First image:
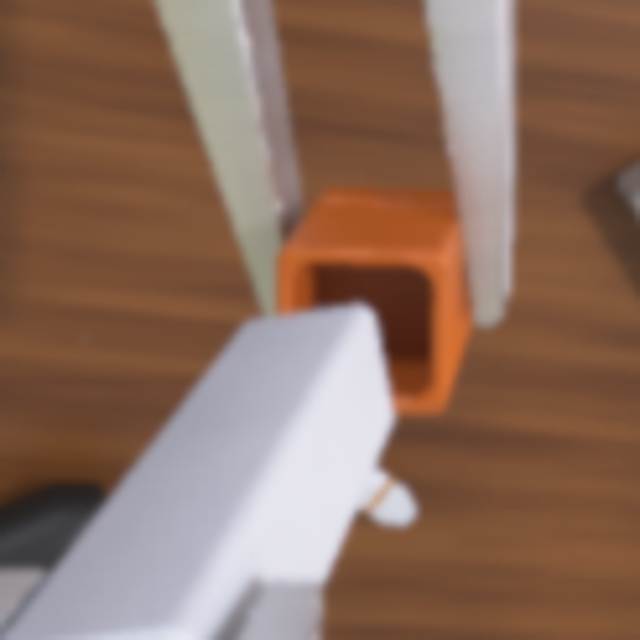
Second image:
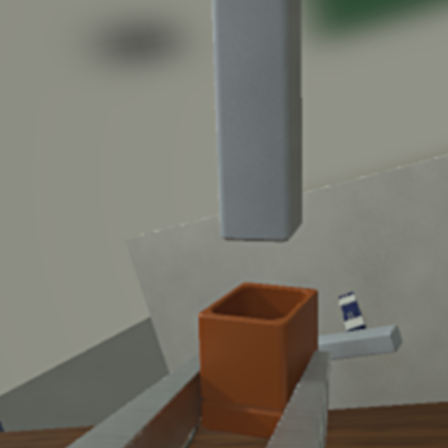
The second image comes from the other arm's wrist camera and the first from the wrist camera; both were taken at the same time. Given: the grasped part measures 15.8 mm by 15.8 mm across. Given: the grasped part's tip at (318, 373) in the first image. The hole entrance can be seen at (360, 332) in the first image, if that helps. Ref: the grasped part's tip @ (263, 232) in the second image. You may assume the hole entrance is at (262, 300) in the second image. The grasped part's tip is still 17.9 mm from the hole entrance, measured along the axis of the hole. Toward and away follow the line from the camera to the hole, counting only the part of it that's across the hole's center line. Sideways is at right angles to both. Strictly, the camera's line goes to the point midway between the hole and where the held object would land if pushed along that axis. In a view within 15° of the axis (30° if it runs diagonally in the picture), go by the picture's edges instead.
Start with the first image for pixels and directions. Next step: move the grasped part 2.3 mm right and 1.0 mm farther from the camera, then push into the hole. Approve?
No. Twist the grasped part 11° clockwise, as seen from its tail end. Then make that move, and guide it straight in.
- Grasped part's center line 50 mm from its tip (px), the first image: (191, 591)
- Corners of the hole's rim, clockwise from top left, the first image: (290, 262), (432, 268), (430, 401), (290, 396)
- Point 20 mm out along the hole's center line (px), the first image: (328, 396)
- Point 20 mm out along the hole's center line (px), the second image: (261, 221)
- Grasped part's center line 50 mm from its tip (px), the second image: (259, 11)
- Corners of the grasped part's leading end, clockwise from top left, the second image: (223, 240), (243, 223), (299, 225), (286, 242)
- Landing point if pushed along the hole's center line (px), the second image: (264, 304)
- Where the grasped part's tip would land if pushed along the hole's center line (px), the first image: (348, 318)
